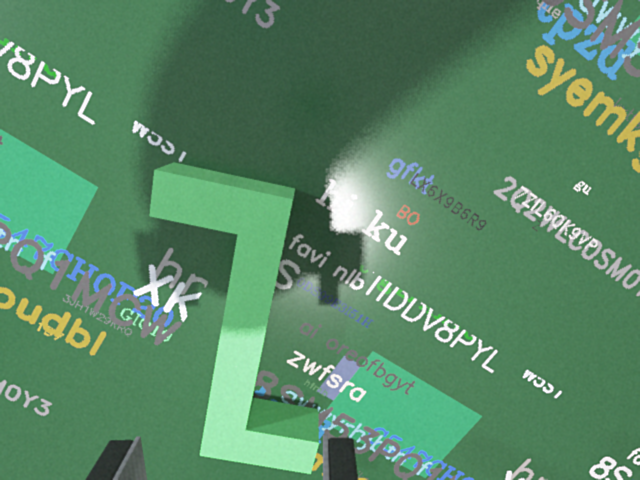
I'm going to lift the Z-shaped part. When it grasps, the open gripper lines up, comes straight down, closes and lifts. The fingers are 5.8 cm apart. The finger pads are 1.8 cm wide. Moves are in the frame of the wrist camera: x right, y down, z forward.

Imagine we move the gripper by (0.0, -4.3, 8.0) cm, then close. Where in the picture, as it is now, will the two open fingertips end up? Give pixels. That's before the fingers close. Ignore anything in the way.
(209, 295) and (322, 294)

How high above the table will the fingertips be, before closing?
0.3 cm

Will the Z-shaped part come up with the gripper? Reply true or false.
true
